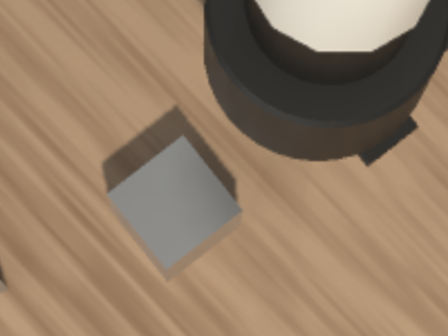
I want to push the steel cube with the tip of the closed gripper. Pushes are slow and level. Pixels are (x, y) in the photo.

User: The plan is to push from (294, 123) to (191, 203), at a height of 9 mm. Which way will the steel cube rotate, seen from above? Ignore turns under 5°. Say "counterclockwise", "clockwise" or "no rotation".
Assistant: no rotation
